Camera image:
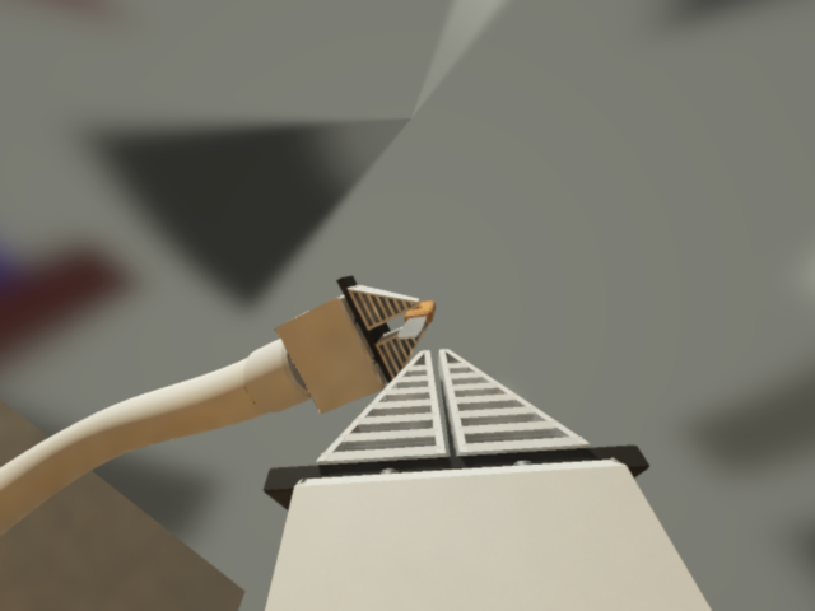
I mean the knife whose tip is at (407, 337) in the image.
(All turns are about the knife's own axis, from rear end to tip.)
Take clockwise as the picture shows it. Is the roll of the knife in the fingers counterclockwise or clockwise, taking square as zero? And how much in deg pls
clockwise, 17°
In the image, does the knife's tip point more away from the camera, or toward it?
toward
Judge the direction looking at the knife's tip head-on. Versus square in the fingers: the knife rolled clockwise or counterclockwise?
clockwise
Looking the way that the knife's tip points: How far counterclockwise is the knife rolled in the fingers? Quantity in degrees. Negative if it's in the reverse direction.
17
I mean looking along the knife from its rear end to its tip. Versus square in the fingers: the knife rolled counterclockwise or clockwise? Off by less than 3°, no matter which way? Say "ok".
counterclockwise
